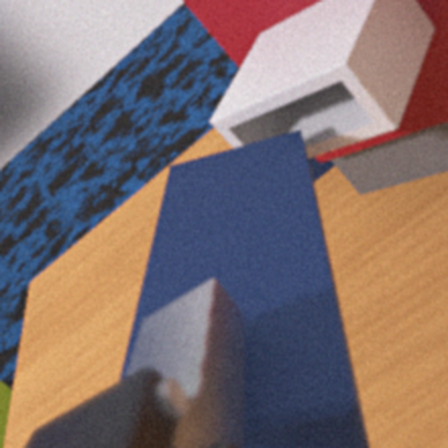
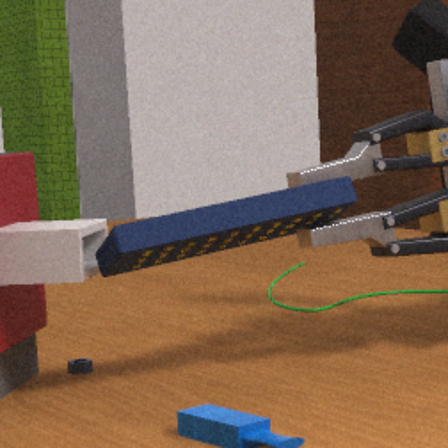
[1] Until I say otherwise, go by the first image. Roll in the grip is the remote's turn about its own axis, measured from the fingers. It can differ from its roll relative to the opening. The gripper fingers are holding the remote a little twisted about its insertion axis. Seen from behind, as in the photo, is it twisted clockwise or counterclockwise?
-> Clockwise
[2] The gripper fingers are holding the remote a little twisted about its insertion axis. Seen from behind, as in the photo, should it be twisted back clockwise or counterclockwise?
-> Counterclockwise
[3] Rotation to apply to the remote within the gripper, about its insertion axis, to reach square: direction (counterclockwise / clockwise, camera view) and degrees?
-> counterclockwise, 19°
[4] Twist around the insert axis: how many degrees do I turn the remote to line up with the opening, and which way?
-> 20°, counterclockwise
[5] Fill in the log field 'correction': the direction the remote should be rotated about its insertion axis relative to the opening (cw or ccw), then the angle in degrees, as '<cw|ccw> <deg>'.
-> ccw 20
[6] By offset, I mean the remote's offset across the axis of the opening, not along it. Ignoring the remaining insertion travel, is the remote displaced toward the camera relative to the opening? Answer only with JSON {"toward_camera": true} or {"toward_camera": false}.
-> {"toward_camera": false}
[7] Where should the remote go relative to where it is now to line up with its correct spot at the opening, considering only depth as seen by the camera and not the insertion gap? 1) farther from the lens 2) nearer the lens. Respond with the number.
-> 2
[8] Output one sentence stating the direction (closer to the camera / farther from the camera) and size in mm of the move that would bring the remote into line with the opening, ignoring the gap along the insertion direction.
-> Move it 16.6 mm closer to the camera.
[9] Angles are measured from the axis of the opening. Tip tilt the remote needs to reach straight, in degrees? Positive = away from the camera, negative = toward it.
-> -31°
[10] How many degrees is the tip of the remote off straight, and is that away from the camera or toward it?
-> 31°, away from the camera
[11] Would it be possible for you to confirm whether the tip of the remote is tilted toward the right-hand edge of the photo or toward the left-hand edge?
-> It is tilted toward the left-hand edge.
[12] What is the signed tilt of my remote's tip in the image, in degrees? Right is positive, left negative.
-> -10°
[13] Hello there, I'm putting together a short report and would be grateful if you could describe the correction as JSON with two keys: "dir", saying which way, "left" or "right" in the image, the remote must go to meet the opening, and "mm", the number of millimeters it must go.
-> {"dir": "right", "mm": 10.4}
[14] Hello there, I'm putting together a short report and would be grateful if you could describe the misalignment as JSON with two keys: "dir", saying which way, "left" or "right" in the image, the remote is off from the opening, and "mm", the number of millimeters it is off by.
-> {"dir": "left", "mm": 10.4}
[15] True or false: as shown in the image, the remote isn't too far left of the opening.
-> False
